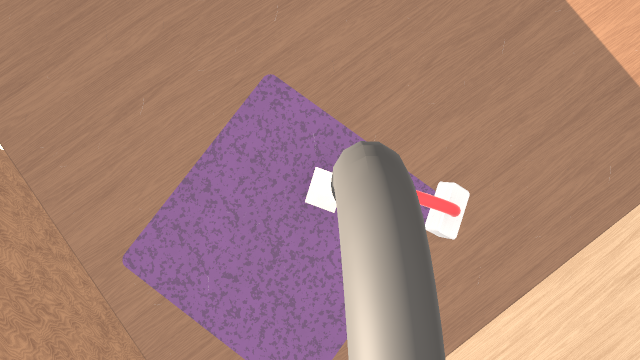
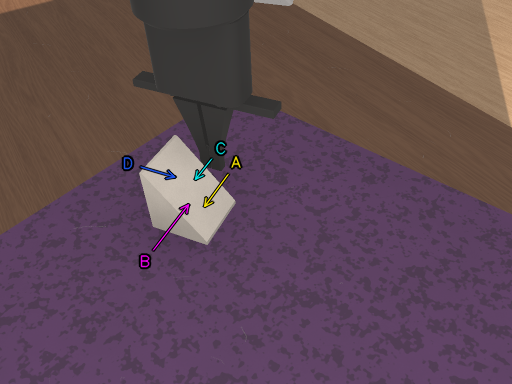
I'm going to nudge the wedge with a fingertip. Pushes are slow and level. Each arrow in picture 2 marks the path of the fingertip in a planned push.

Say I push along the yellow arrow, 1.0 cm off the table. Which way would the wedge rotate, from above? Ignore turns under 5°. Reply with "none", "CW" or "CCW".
CW
